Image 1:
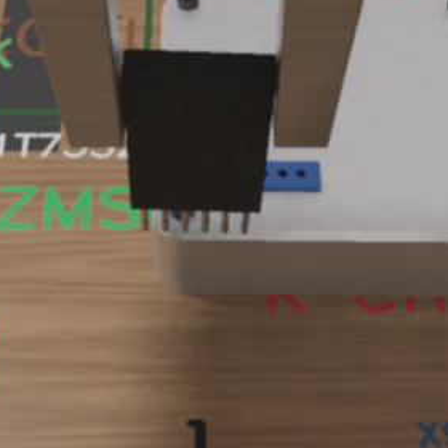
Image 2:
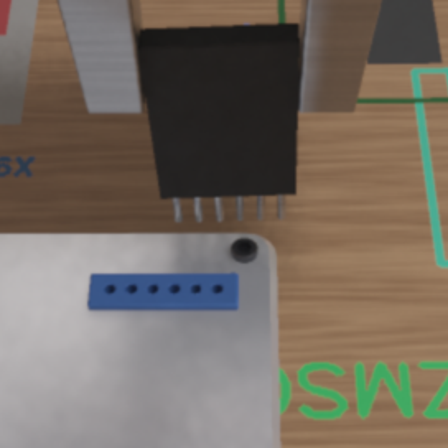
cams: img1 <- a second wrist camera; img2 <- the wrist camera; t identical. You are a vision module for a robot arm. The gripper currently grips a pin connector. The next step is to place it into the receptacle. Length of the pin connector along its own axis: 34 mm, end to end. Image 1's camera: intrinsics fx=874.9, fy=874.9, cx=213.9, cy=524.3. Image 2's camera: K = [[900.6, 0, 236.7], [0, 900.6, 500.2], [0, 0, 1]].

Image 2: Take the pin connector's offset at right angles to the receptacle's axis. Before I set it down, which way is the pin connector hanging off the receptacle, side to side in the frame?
Right
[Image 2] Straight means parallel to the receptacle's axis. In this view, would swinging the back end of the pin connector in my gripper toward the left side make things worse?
Yes
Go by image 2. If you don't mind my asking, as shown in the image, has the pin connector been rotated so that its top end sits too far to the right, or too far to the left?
Its top end sits 1.7° too far to the left.
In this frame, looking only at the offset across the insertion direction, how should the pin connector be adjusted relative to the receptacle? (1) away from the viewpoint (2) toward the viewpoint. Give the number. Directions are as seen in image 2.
2
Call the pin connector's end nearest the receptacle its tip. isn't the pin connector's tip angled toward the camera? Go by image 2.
yes
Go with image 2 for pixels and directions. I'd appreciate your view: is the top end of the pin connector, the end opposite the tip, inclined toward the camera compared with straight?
No
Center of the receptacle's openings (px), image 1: (254, 172)
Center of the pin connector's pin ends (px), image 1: (195, 229)
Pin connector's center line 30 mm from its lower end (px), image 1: (199, 82)
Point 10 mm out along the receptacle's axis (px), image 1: (257, 126)
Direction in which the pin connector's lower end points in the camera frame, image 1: [-0.04, 0.41, 0.91]
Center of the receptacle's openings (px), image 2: (163, 288)
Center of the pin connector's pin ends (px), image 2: (230, 218)
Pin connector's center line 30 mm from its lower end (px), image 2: (220, 58)
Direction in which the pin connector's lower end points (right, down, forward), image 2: [0.04, 0.47, 0.88]
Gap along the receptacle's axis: 0.5 mm
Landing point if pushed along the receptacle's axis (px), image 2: (230, 220)
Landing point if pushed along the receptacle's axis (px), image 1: (195, 231)
